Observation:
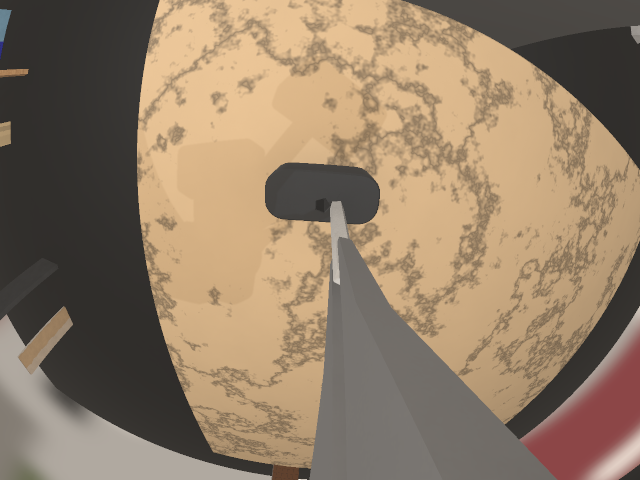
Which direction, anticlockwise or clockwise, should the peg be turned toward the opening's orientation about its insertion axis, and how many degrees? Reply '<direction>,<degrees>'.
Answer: anticlockwise,10
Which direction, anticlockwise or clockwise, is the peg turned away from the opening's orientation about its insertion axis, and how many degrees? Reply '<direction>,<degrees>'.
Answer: clockwise,10
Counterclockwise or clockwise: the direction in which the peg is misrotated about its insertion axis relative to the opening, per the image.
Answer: clockwise
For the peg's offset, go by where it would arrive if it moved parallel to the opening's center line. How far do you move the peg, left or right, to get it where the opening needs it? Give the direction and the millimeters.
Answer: 8.2 mm left
